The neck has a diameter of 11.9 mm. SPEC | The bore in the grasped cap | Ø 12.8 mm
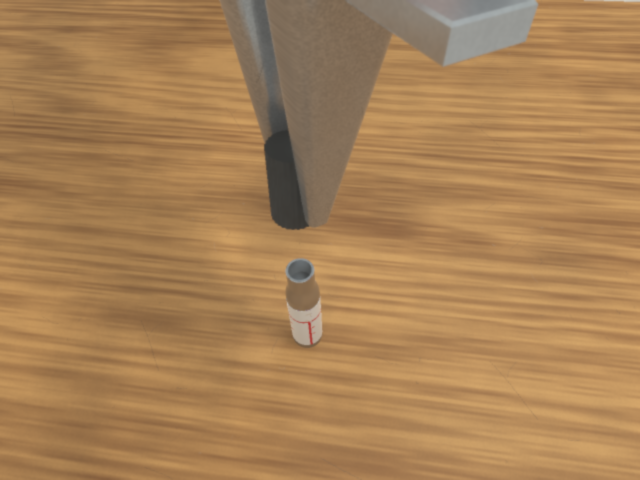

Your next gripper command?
Swing the grasped cap's upper end 2.6 degrees left and 5.0 degrees closer to the camera, pivoting on its lower end. Shift the grasped cap 0.7 mm left and 0.7 mm farther from the camera. Then push it straight on.
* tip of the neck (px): (299,269)
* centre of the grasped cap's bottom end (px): (295,212)
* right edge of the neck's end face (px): (314,268)
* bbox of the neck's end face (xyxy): [285, 258, 314, 282]
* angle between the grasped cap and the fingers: 0.0 degrees
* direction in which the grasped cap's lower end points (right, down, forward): [0.01, 0.66, 0.75]
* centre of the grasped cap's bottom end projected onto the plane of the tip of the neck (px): (301,271)
